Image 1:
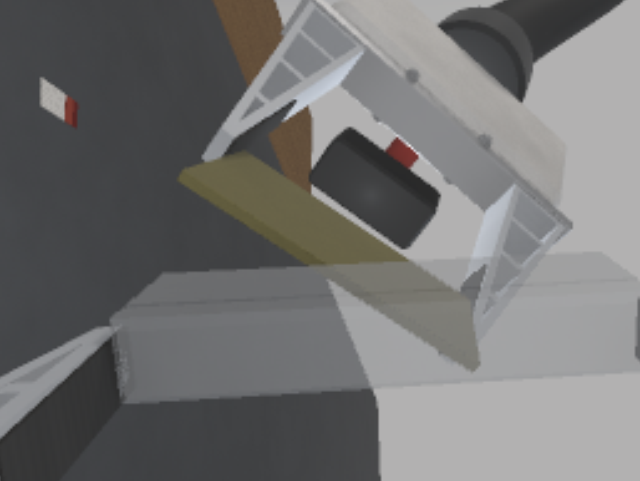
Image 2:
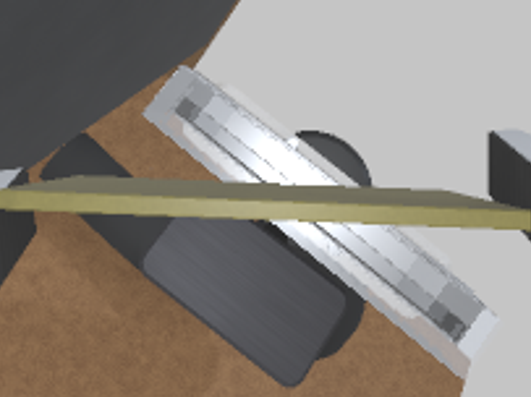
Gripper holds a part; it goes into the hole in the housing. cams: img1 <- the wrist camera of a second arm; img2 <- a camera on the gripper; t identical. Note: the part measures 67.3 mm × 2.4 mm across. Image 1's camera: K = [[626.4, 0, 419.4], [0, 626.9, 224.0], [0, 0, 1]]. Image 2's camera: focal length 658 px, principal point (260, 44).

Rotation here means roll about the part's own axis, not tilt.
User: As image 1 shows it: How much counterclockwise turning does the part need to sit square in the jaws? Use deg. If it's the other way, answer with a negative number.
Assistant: -6.8
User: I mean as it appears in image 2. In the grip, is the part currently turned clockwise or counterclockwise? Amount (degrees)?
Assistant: 6.8° clockwise
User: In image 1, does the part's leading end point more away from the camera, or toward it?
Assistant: Toward
